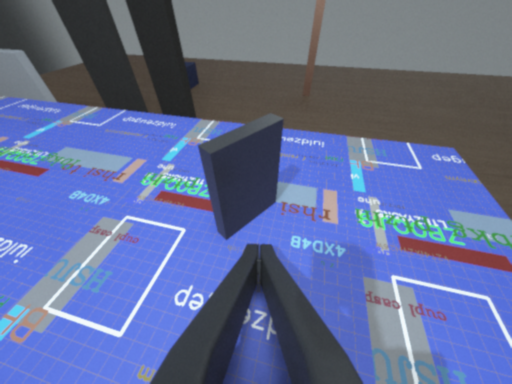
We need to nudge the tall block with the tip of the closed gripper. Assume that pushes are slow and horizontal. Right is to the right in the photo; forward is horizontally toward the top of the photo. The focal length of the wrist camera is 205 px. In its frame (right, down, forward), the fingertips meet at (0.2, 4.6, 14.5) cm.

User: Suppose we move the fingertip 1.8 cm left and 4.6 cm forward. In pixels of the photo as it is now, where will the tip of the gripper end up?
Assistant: (237, 208)

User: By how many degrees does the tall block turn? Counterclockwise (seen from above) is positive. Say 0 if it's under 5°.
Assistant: -40
